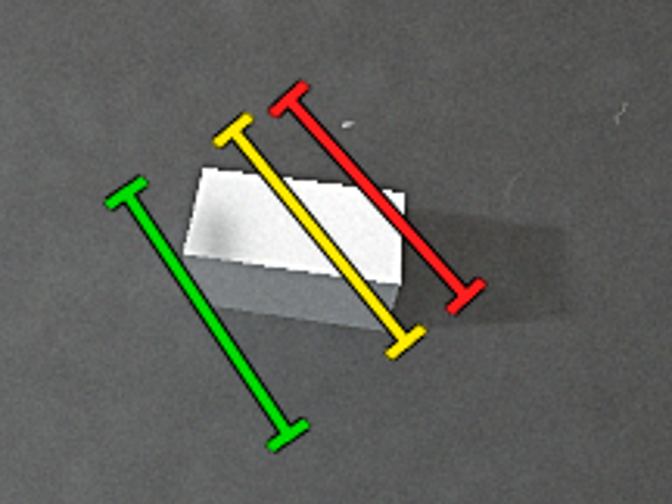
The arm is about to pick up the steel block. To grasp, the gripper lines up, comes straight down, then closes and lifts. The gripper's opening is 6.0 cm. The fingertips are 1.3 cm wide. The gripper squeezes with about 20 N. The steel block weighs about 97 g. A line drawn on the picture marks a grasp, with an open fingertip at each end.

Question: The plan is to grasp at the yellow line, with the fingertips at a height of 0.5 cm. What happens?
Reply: It's held firmly, and lifts cleanly.
